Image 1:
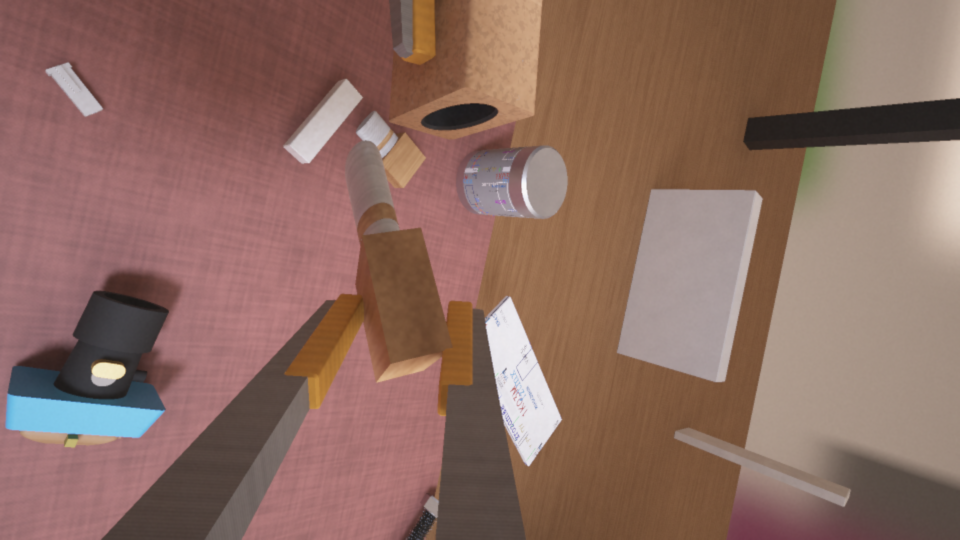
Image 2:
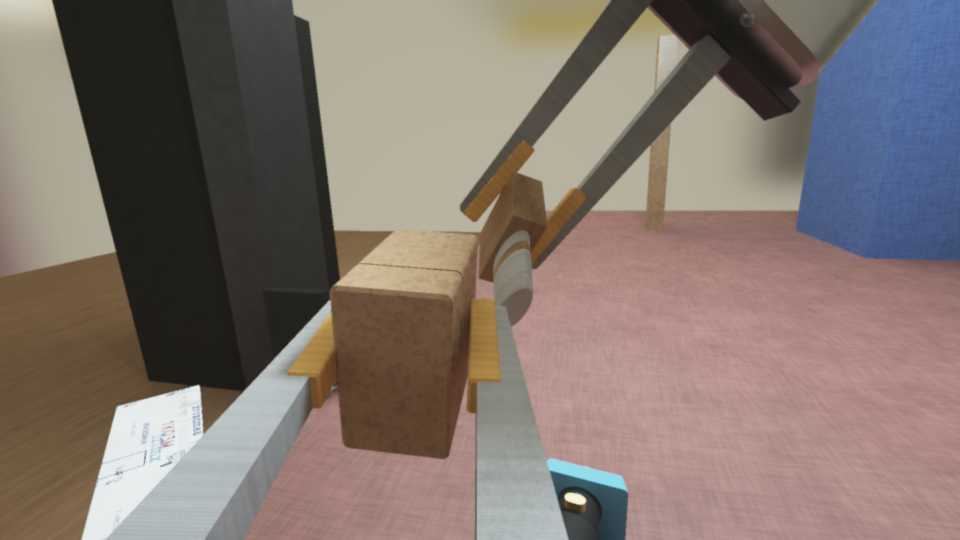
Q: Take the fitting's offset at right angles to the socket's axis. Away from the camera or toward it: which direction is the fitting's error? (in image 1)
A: Toward the camera.

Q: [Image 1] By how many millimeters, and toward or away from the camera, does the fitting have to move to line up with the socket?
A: 2.2 mm away from the camera.

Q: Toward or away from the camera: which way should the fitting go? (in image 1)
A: Away from the camera

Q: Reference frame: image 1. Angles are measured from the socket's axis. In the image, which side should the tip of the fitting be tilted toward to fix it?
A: Right

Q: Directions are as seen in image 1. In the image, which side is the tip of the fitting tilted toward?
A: Left

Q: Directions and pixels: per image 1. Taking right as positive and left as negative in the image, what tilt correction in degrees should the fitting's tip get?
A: 17°

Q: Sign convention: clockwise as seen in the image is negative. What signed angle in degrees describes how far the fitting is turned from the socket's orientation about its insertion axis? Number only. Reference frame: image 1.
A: 20

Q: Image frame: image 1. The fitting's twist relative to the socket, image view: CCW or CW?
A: CCW

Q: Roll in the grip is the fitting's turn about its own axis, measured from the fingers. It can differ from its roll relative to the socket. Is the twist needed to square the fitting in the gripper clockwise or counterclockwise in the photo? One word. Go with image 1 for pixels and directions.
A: counterclockwise

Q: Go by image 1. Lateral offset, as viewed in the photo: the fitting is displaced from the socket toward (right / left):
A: Left

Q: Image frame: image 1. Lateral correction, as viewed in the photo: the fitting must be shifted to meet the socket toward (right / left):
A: Right

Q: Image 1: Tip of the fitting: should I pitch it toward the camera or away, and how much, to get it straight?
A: Toward, 19°

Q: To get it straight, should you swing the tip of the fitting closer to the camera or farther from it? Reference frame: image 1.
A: closer
